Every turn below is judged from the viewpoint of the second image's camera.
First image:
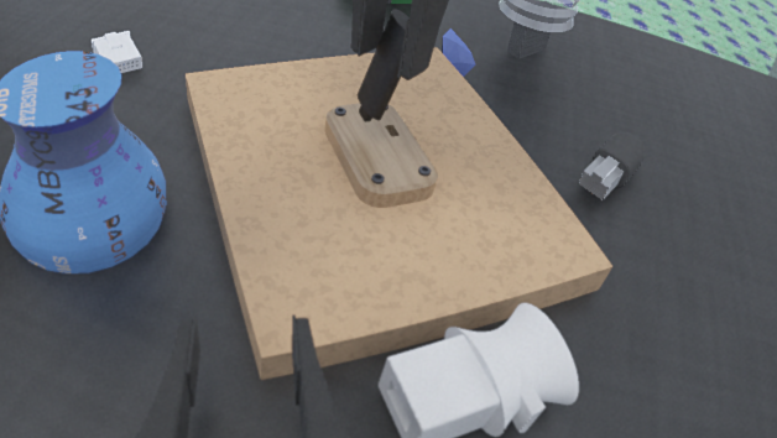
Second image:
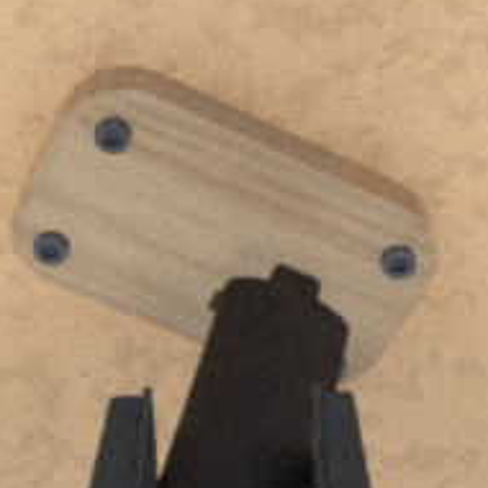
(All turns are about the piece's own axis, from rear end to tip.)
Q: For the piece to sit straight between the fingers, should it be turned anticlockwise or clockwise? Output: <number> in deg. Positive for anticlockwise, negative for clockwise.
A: 21

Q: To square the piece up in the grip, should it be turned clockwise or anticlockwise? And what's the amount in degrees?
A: 21° anticlockwise

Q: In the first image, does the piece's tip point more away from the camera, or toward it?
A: away
